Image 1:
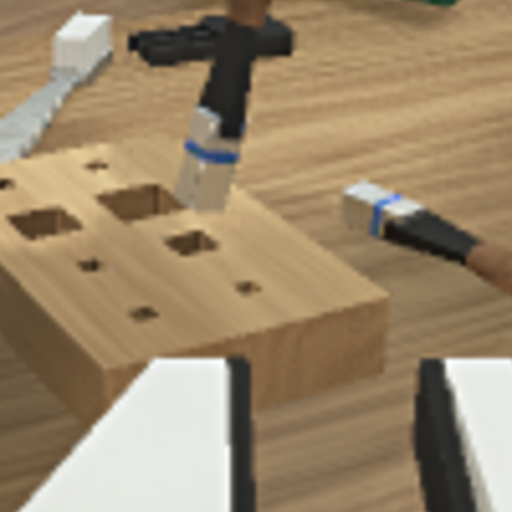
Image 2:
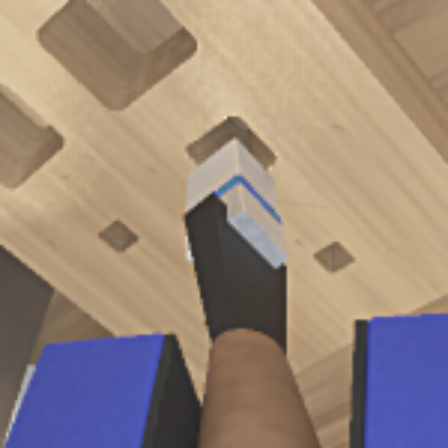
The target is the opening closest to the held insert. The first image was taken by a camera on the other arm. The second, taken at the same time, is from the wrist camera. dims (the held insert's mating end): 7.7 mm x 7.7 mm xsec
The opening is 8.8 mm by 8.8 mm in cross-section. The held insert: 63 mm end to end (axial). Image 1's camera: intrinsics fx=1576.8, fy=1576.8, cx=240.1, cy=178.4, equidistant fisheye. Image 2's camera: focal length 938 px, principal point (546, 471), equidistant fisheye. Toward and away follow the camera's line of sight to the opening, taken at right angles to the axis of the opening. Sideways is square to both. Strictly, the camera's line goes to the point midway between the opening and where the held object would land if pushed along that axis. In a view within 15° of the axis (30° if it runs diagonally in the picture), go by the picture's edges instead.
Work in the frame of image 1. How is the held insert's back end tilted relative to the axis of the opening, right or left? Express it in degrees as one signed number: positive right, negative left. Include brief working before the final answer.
Tip at (198, 204)
30 mm back along its center line: (236, 51)
If it were straight, that would be at (201, 52)
The difference has a component of 35.6 px right
At about 5.52 px/mm, that's 35.6 / 5.52 = 6.4 mm
Its back end leans asin(6.4 / 30) = 12° that way, so its tip points left
Answer: 12
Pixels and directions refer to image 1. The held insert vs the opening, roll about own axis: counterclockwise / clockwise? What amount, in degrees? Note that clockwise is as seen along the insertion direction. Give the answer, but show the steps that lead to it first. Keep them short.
Across its tip, its midline runs from (181, 203) to (216, 206)
Matched to the opening, that would run from (181, 204) to (216, 205)
So it's rolled about 2° clockwise
Answer: clockwise, 2°
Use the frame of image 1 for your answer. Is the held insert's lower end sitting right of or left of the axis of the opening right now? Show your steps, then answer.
Tip at (198, 204), opening at (191, 242)
Gap along the axis ≈ 7.2 mm
Pushed straight in, it lands at (198, 239)
Its miss has a component of 6.8 px right
Scale that way ≈ 5.31 px/mm
Offset = 6.8 / 5.31 = 1.3 mm
Answer: right
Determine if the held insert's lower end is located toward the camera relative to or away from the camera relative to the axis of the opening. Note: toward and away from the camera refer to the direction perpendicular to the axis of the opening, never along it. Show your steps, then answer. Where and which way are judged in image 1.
Image 1: tip at (198, 204), opening at (191, 242)
Image 2: tip at (230, 178), opening at (231, 155)
Let g be the gap along the axis, d the offset away from image 1's camera, and s the offset to the right in image 1
s ≈ 1.3 mm
In image 1 it looks 7.1 mm out along the axis: 0.9 g + 0.43 d = 7.1
In image 2 it looks 2.6 mm out along the axis: 0.58 g - 0.74 d - 0.34 s = 2.6
Solving: g = 7.2 mm, d = 1.5 mm
Answer: away
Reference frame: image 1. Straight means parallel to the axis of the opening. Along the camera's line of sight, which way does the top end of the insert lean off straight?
Away from the camera
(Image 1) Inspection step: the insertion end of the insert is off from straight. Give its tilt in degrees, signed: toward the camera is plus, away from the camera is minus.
7°
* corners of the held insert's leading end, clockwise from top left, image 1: (171, 196), (207, 198), (225, 213), (190, 211)
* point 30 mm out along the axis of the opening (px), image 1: (193, 92)
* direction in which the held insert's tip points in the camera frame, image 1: [-0.24, 0.93, 0.27]
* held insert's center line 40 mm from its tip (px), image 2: (253, 393)
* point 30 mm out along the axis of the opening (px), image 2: (190, 324)
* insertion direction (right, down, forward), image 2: [-0.10, -0.80, 0.59]
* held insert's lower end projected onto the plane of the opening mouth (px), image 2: (238, 144)
